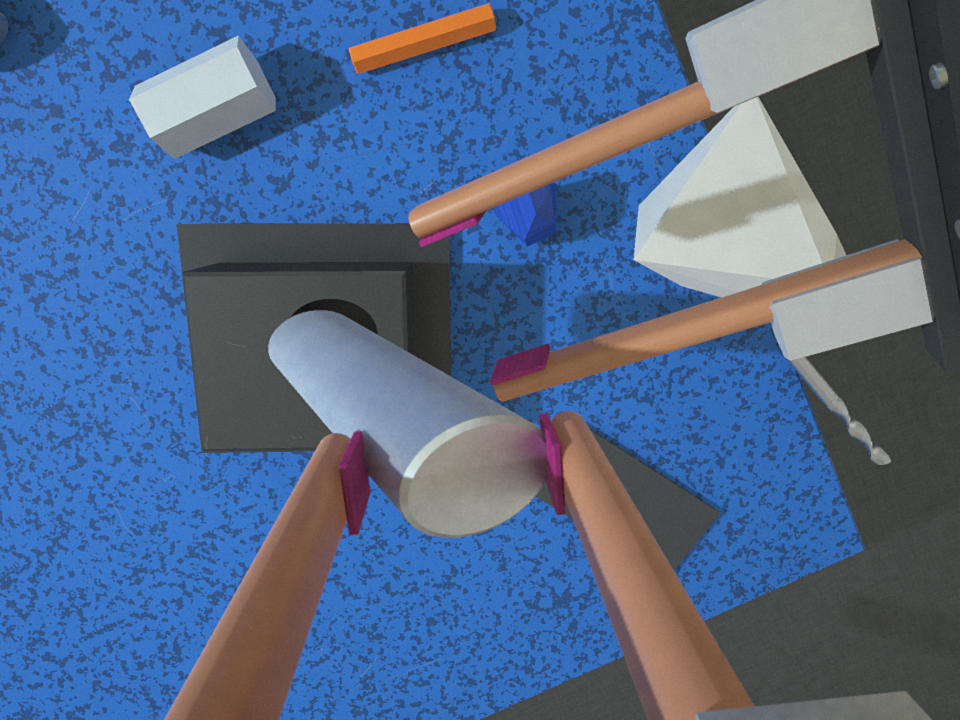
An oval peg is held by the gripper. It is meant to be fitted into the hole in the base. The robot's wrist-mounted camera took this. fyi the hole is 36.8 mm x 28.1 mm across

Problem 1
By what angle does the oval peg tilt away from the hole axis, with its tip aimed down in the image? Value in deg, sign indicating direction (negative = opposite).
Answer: -1
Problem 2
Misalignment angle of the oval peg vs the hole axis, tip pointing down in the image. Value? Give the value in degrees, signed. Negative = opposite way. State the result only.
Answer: -1
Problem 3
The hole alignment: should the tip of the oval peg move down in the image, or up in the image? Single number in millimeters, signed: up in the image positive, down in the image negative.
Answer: -3.1
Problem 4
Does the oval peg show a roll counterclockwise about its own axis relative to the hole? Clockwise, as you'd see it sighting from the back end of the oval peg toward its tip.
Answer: yes
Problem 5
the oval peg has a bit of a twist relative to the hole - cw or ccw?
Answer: ccw
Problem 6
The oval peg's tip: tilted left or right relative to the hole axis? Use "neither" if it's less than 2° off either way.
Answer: left
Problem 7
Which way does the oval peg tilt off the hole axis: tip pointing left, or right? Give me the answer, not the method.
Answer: left
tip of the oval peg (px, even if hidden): (314, 343)
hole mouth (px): (331, 333)
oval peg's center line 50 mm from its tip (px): (357, 377)
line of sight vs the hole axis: 16°
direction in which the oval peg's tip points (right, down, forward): [-0.47, -0.22, 0.86]
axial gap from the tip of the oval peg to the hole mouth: 33.3 mm
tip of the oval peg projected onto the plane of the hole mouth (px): (331, 325)
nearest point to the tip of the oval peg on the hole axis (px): (314, 351)
